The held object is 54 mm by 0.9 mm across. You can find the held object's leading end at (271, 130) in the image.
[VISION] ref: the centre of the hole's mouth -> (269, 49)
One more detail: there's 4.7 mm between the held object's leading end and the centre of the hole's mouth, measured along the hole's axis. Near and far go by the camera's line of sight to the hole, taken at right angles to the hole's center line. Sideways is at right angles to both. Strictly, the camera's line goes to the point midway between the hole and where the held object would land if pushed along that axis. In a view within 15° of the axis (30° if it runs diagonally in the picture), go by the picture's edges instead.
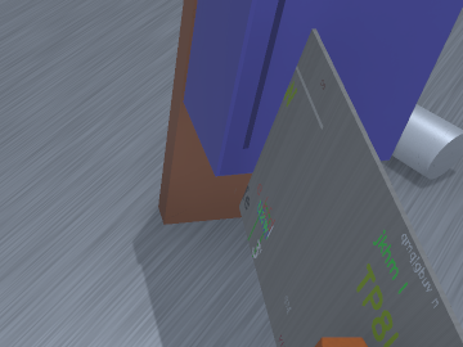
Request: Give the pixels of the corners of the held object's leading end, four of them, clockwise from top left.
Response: (309, 34), (313, 34), (243, 202), (240, 202)
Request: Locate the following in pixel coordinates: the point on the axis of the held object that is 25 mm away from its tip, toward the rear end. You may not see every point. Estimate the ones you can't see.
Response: (296, 200)
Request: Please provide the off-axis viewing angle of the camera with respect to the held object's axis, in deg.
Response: 43
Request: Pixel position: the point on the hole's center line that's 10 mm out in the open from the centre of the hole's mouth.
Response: (284, 71)
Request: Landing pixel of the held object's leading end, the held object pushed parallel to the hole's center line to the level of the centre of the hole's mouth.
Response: (265, 120)
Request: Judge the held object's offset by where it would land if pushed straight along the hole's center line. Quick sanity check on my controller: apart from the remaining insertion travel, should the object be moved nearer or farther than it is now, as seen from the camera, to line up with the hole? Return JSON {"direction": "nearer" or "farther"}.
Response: {"direction": "nearer"}
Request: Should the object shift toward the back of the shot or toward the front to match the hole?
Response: Toward the front
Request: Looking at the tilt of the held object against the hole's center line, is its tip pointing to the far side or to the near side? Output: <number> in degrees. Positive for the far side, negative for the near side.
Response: -1
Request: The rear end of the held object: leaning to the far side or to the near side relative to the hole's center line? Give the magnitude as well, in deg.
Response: 1° to the far side
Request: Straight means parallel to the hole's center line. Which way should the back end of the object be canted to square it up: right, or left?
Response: It should be canted right.
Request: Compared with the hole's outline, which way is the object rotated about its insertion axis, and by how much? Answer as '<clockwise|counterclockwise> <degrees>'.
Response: clockwise 4
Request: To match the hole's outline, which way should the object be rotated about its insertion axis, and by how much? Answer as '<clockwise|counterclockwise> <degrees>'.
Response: counterclockwise 4
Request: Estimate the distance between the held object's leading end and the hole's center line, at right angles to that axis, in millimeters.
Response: 19.3
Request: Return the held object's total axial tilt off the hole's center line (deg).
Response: 7
